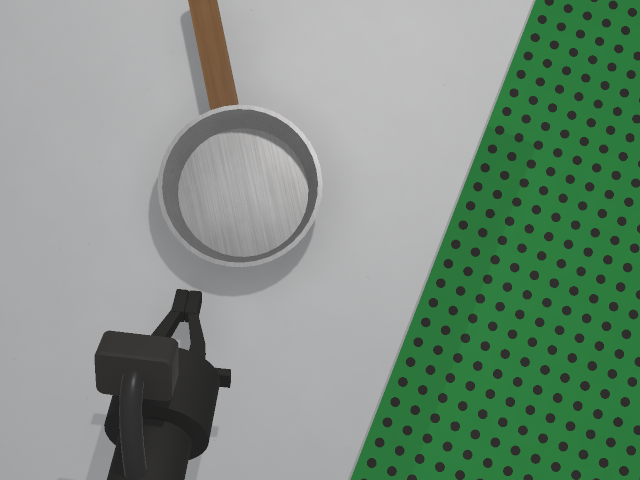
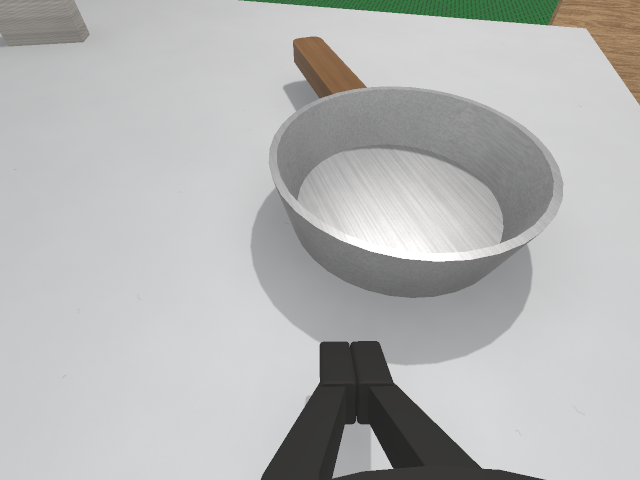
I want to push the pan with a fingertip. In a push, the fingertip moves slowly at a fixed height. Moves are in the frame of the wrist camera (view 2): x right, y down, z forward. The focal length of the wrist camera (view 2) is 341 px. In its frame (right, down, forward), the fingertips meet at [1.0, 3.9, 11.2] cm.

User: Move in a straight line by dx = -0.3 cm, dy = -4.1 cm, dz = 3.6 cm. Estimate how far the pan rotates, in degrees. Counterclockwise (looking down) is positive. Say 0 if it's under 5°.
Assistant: -8

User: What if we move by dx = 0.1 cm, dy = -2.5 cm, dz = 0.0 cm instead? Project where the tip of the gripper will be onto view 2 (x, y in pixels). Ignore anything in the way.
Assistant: [352, 283]
